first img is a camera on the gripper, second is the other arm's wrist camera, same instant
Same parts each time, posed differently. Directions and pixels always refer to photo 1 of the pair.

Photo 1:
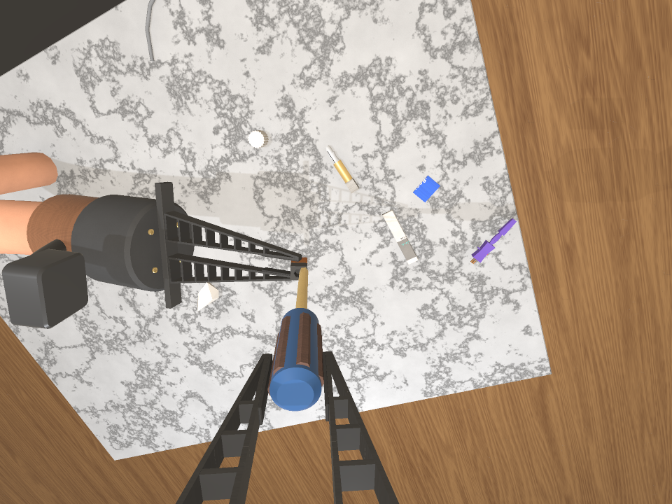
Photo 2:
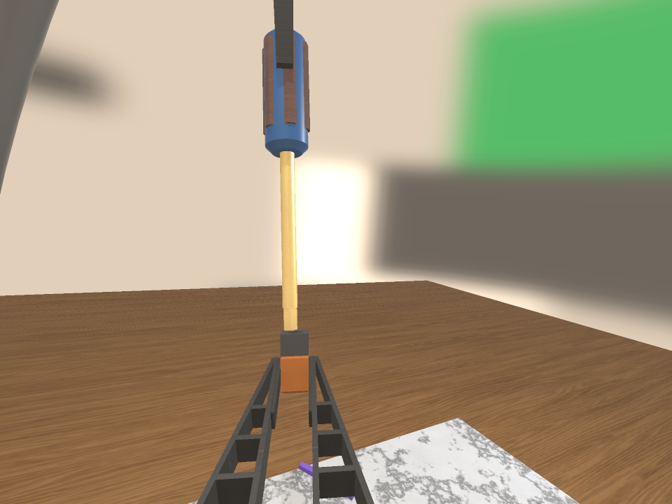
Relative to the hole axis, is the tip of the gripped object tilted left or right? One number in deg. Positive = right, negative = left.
1
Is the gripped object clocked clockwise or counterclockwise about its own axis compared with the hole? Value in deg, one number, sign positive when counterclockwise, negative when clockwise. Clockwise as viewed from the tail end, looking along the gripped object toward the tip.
7
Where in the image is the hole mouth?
x=298, y=273

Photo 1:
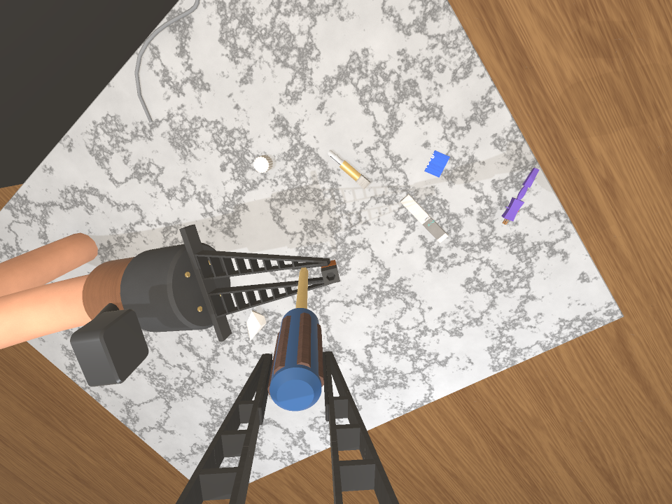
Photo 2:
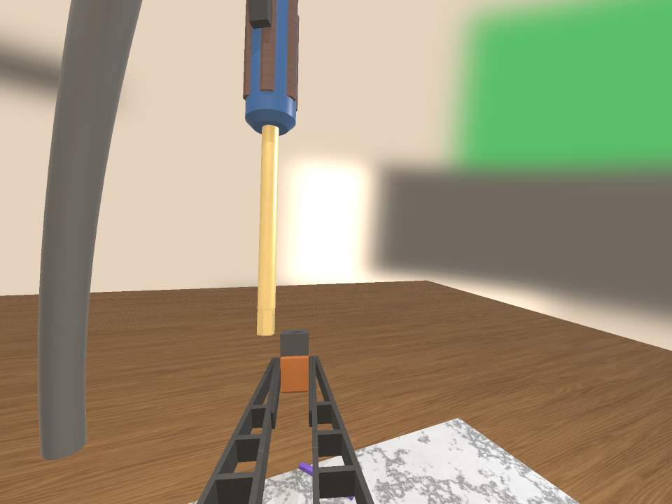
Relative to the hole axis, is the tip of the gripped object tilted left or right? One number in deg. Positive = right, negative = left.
0
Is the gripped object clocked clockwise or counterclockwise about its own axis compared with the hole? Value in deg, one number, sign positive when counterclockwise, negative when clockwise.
-10
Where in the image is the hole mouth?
x=330, y=276
